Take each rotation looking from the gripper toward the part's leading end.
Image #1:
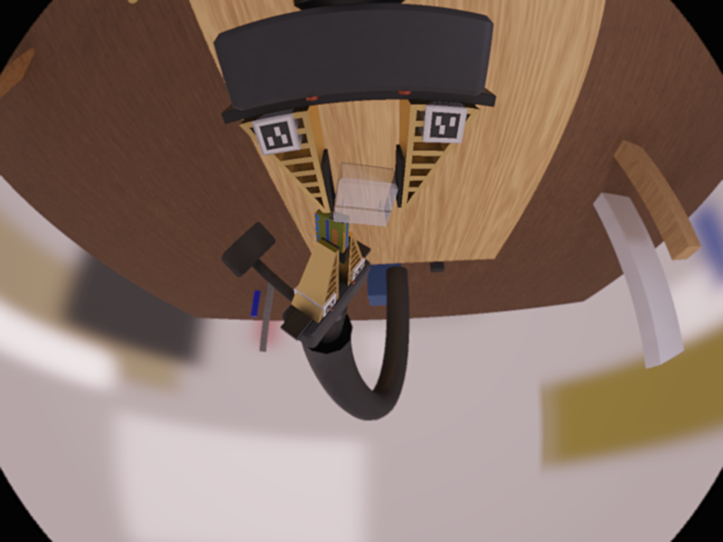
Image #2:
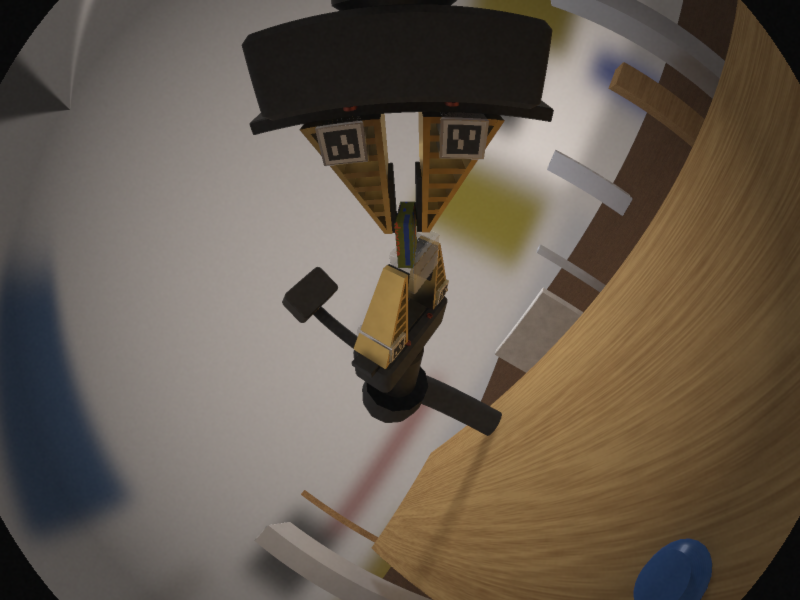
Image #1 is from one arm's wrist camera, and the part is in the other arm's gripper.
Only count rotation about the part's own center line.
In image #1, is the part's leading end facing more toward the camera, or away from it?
Toward
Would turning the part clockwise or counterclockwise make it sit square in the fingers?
Counterclockwise
